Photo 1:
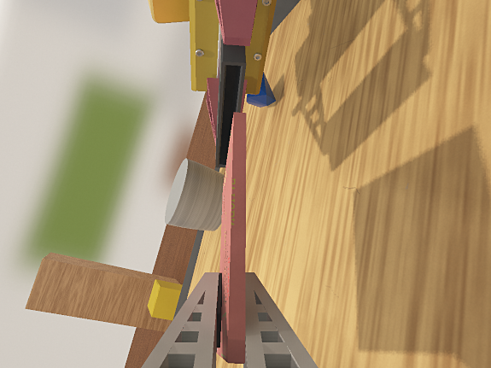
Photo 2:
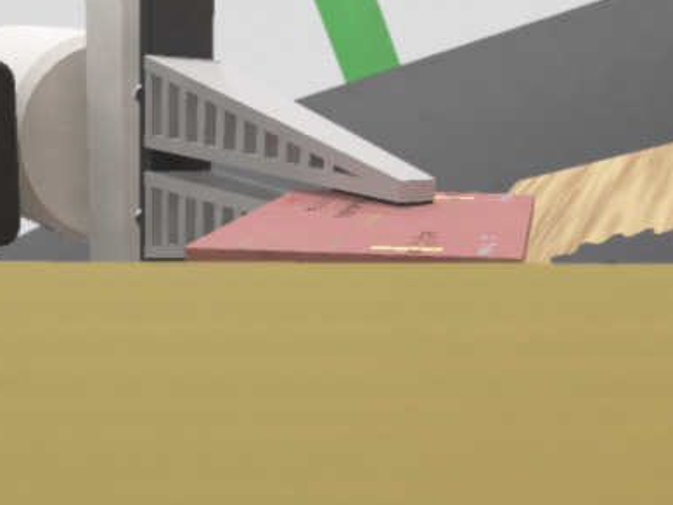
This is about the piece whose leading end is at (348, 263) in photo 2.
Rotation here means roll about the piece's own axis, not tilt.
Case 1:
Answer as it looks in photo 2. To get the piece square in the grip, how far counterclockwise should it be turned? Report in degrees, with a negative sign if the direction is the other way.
-4
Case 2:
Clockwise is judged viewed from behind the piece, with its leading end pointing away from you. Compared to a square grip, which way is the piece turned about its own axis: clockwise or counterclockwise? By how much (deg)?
4° clockwise
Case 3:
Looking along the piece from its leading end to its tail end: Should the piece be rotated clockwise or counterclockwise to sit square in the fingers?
Clockwise
